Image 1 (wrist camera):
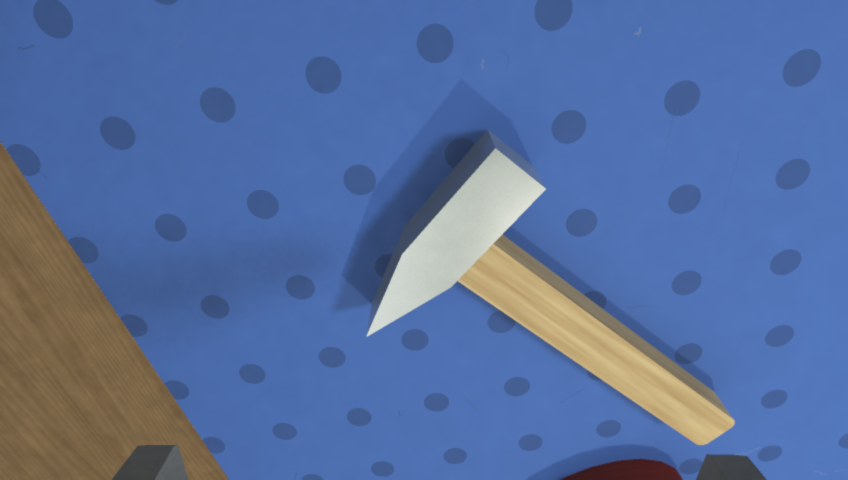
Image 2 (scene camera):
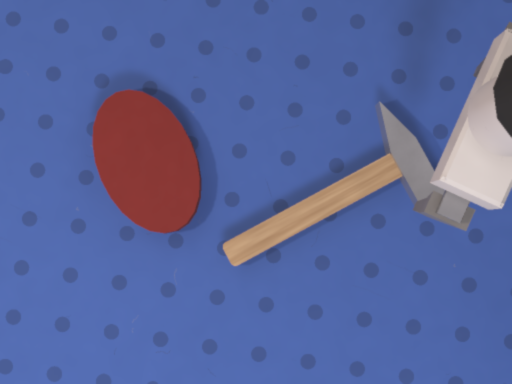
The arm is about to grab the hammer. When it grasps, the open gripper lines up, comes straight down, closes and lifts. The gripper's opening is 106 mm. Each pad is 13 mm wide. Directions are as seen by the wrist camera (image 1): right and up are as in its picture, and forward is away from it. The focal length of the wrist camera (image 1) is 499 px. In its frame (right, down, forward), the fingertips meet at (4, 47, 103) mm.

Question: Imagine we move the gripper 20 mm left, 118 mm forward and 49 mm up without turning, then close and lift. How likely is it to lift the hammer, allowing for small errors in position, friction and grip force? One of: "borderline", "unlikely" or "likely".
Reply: borderline
